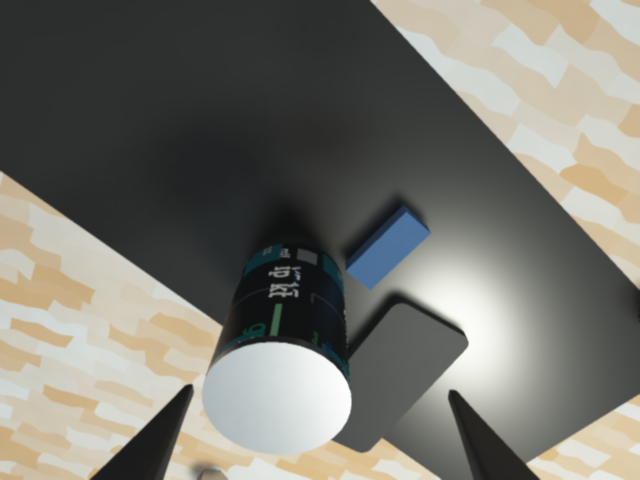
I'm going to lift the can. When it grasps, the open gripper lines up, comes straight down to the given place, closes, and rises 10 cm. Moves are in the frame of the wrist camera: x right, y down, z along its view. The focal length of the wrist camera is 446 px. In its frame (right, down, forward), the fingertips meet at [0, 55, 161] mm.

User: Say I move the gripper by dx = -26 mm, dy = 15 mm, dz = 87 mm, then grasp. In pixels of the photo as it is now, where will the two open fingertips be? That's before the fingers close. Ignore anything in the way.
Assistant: [191, 363] and [356, 367]

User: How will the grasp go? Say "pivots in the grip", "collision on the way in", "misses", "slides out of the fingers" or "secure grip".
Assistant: secure grip
